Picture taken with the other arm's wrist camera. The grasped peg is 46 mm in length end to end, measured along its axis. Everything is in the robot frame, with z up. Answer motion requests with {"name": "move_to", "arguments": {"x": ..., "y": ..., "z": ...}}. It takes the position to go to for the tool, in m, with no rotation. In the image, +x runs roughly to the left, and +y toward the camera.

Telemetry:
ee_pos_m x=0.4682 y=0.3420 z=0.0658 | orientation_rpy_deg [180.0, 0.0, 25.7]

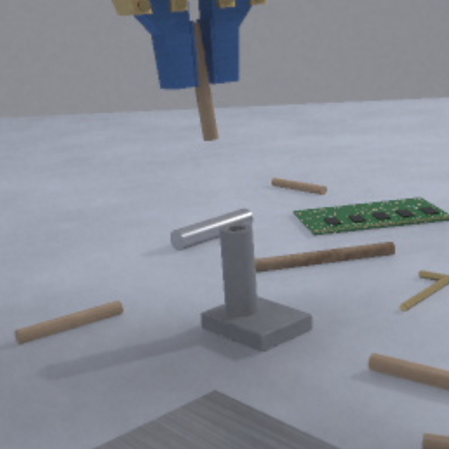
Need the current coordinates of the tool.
x=0.4682 y=0.3420 z=0.0658

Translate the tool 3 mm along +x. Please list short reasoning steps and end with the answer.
Now at x=0.4682 y=0.3420 z=0.0658
Move by x=0.0030 y=0.0000 z=0.0000
x: 0.4682 + 0.0030 = 0.4712
y: 0.3420 + 0.0000 = 0.3420
z: 0.0658 + 0.0000 = 0.0658
Answer: {"name": "move_to", "arguments": {"x": 0.4712, "y": 0.3420, "z": 0.0658}}
